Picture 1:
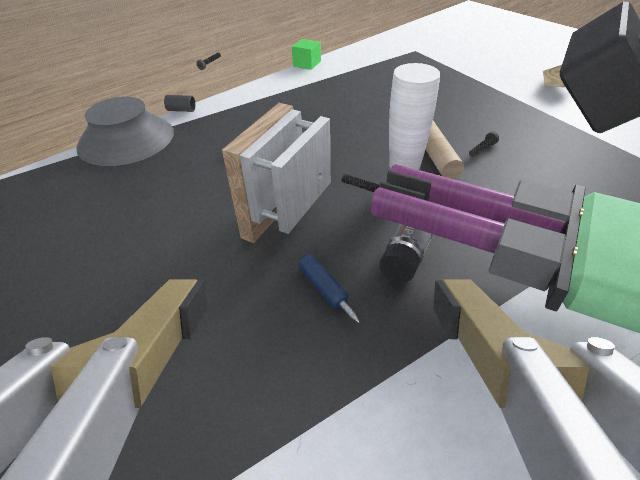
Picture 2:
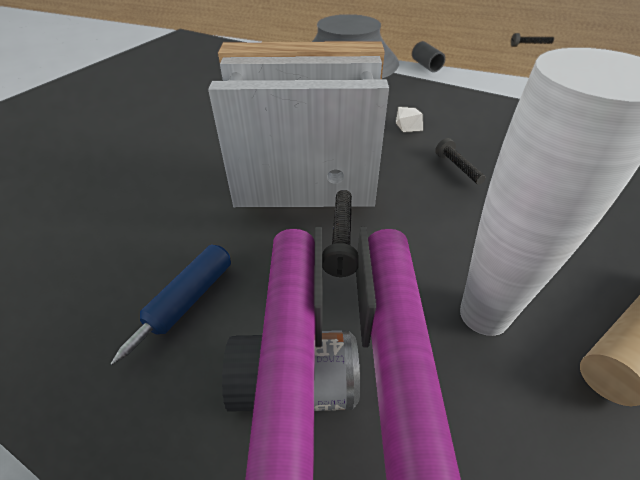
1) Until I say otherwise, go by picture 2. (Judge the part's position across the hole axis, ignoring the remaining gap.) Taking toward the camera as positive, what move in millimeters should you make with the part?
-3.6 mm
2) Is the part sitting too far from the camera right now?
No
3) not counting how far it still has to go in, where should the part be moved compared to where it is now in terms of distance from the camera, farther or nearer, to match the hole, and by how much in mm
farther, 3.6 mm
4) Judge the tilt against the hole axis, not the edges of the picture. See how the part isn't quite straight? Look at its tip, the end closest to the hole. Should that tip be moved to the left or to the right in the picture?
Left
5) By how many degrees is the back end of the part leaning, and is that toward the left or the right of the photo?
4°, toward the left.
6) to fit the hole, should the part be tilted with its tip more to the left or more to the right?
left
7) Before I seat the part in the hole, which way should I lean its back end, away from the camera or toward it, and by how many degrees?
Away from the camera, by 2 degrees.
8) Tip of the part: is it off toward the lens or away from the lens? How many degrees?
Away from the lens, 2°
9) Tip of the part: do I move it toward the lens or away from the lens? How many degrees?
Toward the lens, 2°
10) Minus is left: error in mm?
2.8 mm
